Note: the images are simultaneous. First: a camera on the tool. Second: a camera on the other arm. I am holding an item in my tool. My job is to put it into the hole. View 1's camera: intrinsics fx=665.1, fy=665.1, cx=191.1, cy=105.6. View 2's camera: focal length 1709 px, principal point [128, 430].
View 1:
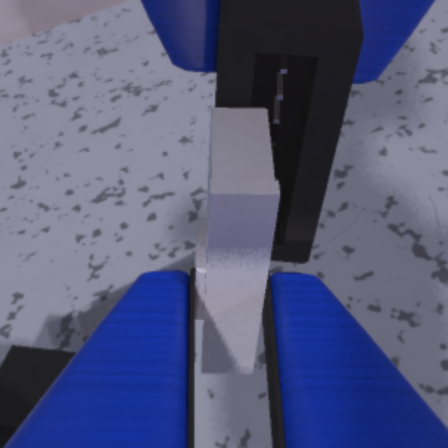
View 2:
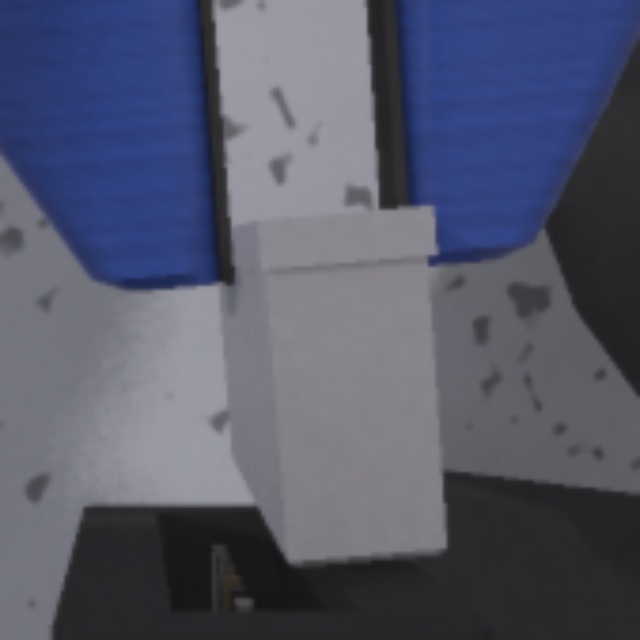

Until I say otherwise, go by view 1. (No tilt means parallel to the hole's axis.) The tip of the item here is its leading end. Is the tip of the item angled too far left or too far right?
Too far left

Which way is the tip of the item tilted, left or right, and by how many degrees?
Left, 5 degrees

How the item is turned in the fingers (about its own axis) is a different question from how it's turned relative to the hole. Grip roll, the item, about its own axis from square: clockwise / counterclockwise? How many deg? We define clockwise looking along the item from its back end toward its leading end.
0°

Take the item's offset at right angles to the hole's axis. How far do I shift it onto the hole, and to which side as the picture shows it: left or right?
5.2 mm to the right

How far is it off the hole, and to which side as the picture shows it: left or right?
5.2 mm to the left

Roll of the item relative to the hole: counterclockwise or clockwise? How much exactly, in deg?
0°

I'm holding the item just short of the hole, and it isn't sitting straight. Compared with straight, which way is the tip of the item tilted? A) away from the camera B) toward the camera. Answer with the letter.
A

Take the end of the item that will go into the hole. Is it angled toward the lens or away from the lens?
Away from the lens

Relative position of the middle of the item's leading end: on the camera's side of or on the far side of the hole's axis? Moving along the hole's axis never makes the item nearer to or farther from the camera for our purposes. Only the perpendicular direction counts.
far side

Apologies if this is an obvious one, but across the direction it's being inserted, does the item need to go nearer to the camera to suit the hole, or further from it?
nearer
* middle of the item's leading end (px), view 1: [230, 205]
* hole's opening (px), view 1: [271, 163]
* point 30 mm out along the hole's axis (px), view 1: [267, 390]
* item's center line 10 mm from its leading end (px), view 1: [233, 266]
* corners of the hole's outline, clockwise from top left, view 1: [256, 52], [319, 57], [283, 245], [236, 241]
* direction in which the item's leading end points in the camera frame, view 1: [0.01, -0.66, 0.75]
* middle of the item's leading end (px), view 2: [318, 500]
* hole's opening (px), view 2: [235, 550]
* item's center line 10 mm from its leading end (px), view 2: [304, 309]
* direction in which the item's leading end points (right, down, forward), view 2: [0.08, 0.99, 0.10]
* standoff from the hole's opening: 1.7 mm
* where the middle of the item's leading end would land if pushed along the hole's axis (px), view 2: [318, 532]
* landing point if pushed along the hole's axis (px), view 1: [231, 196]

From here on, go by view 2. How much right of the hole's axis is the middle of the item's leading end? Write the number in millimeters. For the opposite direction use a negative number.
4.2

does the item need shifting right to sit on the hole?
no

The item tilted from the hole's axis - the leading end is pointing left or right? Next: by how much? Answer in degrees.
5° right

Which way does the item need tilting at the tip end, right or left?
Left
